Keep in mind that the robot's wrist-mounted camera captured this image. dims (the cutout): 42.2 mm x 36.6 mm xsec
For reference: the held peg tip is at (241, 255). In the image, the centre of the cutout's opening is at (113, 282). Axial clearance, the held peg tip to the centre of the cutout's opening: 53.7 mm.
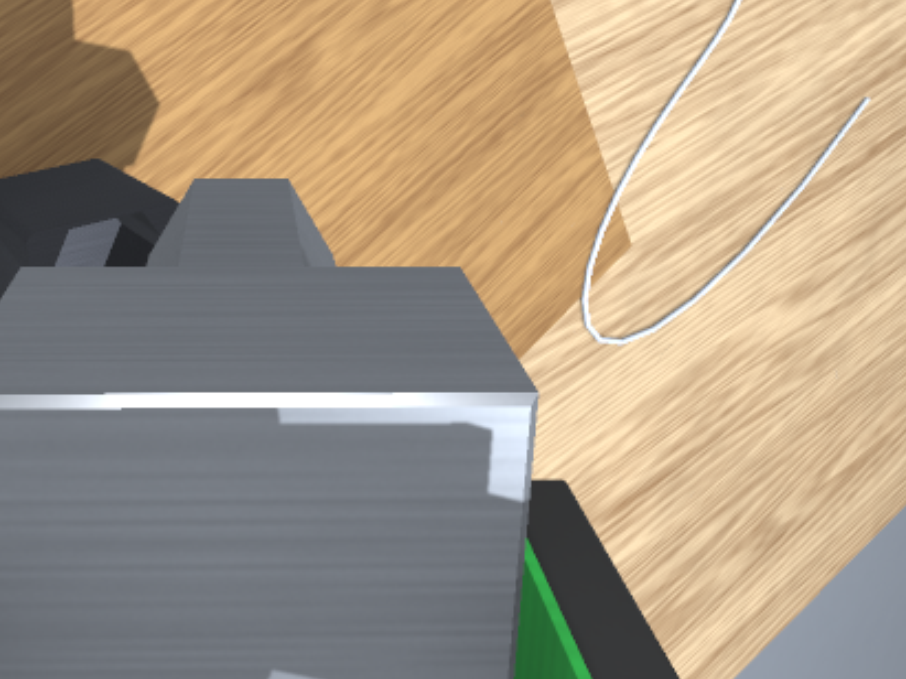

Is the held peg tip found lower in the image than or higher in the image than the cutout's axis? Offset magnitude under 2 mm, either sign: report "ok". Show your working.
Tip at (241, 255), cutout at (113, 282)
Gap along the axis ≈ 53.7 mm
Pushed straight in, it lands at (142, 198)
Its miss has a component of 78.8 px up in the image
Scale that way ≈ 3.45 px/mm
Offset = 78.8 / 3.45 = 22.8 mm
Answer: Higher

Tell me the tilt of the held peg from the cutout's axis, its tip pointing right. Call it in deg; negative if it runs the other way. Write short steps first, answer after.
Tip at (241, 255)
50 mm back along its center line: (241, 352)
If it were straight, that would be at (379, 334)
The difference has a component of 120.2 px left
At about 4.75 px/mm, that's 120.2 / 4.75 = 25.3 mm
Its rear end leans asin(25.3 / 50) = 30° that way, so its tip points right
Answer: 30

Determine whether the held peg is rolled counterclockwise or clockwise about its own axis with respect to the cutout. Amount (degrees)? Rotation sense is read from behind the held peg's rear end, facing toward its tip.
Clockwise, 5°

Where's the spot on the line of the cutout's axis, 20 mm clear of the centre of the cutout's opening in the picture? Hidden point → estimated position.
(144, 307)

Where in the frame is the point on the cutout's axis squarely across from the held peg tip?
(206, 356)

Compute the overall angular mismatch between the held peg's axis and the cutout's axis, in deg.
30°
